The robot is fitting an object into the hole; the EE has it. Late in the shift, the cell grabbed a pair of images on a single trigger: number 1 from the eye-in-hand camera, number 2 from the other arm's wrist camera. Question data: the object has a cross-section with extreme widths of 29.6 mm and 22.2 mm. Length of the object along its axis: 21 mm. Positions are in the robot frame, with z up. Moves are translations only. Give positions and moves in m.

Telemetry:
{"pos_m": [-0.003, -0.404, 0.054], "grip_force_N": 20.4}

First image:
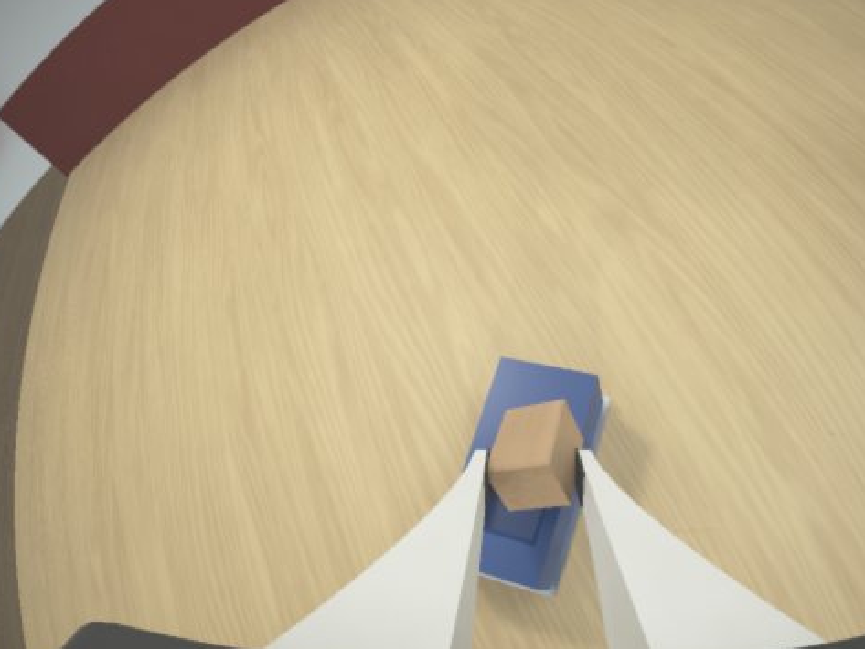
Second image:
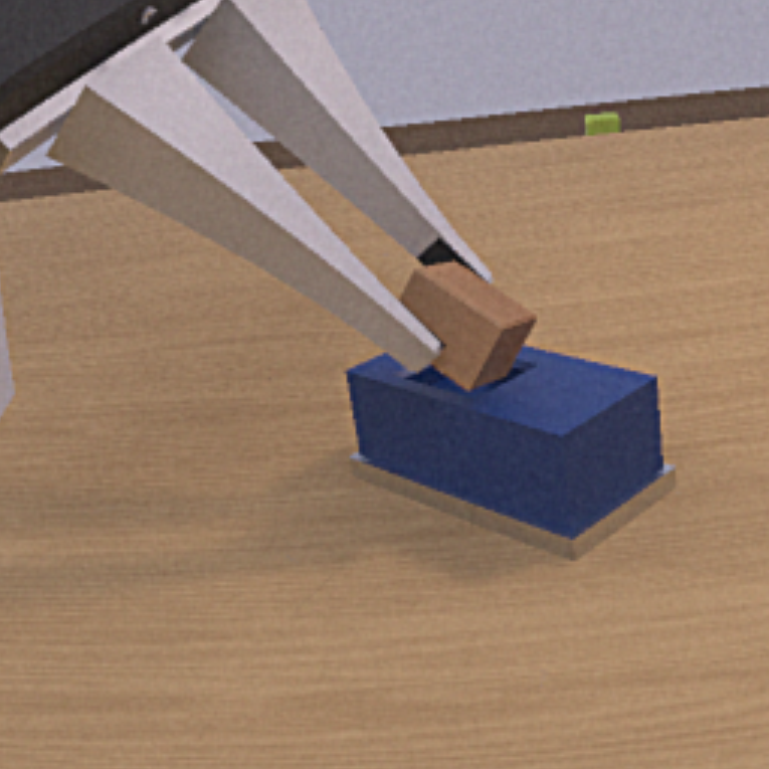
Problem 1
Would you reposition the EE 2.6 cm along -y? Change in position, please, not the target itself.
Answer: [0.000, -0.026, 0.000]
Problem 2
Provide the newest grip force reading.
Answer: 20.4 N
